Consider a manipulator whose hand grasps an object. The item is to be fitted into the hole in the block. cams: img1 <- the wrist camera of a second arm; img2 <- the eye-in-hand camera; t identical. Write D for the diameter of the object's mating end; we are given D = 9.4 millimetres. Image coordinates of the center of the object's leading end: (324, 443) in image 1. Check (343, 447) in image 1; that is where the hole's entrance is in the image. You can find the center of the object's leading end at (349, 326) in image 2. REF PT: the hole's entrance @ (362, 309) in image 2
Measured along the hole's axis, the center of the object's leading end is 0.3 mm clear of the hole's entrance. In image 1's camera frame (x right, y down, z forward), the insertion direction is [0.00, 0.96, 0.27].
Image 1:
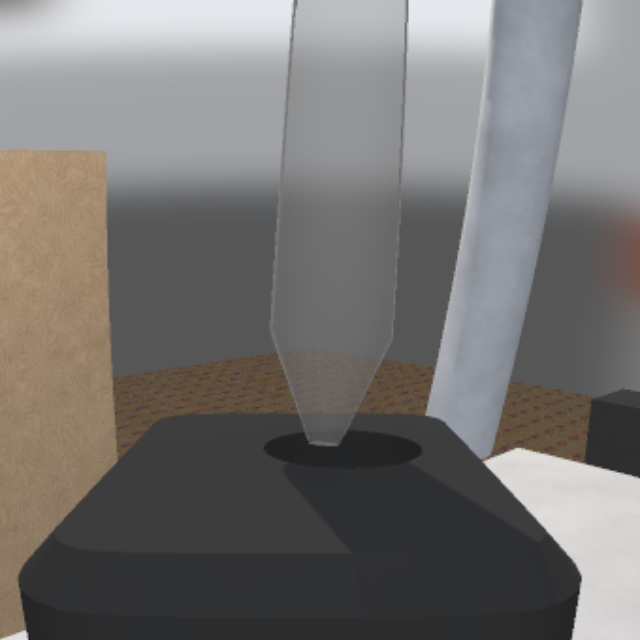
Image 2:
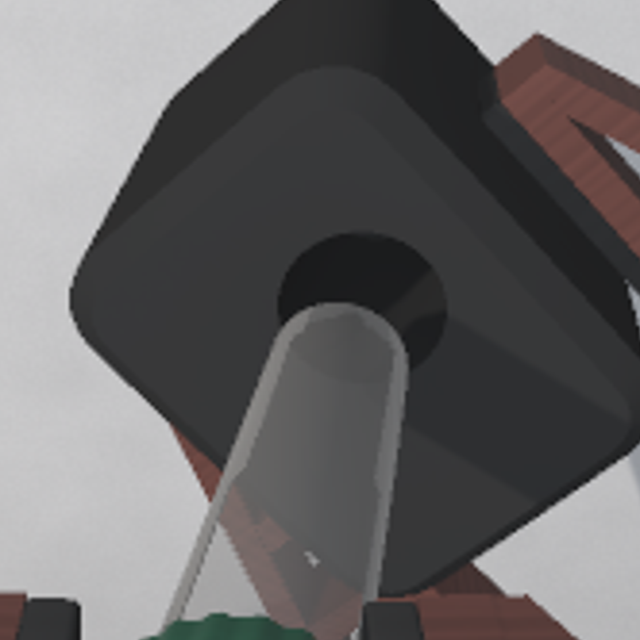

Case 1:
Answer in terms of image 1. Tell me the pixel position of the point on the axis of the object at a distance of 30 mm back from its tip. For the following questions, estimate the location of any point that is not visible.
(347, 73)
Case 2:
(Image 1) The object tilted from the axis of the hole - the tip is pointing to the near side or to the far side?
near side
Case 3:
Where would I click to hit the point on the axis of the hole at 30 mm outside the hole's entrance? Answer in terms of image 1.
(344, 63)
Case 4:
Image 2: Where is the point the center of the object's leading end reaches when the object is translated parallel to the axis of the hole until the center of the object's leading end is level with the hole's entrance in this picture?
(349, 324)
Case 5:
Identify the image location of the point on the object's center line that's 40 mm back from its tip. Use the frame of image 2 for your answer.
(276, 602)
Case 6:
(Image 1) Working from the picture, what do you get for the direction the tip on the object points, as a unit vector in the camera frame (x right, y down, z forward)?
[-0.06, 0.99, 0.16]
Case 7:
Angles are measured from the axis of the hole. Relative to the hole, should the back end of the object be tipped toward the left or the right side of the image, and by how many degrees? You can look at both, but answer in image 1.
Toward the left side, 3 degrees
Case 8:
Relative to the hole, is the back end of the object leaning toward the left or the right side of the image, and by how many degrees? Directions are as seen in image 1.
Toward the right side, 3 degrees
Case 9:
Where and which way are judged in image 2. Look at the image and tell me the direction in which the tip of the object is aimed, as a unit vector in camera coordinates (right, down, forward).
[0.18, -0.29, 0.94]
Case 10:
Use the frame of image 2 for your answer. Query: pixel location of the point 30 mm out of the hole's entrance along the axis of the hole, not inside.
(334, 547)
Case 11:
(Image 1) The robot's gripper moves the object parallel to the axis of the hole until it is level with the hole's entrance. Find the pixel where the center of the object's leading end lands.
(324, 448)
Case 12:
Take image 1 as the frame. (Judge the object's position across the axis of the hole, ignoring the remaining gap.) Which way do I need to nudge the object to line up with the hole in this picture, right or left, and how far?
Right, 1.5 mm
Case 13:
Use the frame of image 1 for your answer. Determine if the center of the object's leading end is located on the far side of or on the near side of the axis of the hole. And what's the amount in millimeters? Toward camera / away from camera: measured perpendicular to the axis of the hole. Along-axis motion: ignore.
near side, 0.4 mm
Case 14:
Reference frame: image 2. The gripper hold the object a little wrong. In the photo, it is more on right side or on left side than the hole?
Left side
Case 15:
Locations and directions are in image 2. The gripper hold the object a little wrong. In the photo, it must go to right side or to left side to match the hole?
Right side
